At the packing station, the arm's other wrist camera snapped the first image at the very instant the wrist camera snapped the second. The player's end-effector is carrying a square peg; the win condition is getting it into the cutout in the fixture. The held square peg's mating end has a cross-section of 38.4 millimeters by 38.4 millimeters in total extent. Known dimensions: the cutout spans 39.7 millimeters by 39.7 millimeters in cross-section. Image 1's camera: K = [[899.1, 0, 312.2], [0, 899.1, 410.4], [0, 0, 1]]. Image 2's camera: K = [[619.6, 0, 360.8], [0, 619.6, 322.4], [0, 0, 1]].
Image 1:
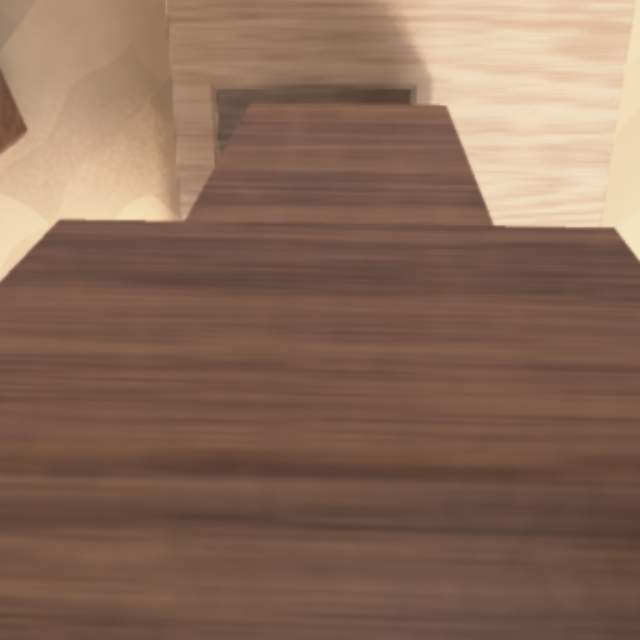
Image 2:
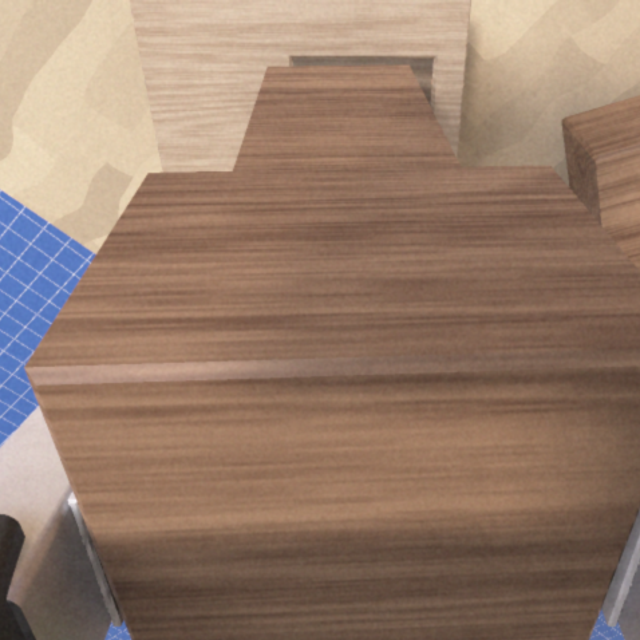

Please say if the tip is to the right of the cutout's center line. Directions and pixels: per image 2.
no
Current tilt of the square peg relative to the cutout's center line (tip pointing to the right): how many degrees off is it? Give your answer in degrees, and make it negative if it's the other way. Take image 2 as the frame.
-3
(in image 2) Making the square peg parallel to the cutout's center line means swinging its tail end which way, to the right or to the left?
left
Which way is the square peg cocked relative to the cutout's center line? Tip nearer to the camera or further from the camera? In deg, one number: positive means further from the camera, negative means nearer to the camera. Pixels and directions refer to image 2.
1
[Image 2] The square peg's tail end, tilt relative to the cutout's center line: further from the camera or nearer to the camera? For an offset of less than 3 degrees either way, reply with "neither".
neither
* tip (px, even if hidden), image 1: (346, 199)
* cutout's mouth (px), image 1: (313, 187)
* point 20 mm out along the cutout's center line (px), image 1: (313, 214)
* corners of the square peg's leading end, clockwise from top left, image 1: (257, 108), (439, 110), (427, 282), (262, 279)
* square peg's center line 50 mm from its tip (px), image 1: (340, 290)
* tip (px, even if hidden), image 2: (339, 134)
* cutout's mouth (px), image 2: (363, 129)
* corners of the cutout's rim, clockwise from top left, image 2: (292, 59), (434, 59), (425, 191), (300, 191)
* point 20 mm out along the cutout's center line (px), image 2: (363, 153)
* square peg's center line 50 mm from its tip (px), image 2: (344, 205)
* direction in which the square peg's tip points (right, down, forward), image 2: [-0.05, -0.57, 0.82]
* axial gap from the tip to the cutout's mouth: 6.5 mm
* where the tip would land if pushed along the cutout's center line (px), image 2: (340, 127)
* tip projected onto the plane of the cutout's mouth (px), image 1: (345, 190)
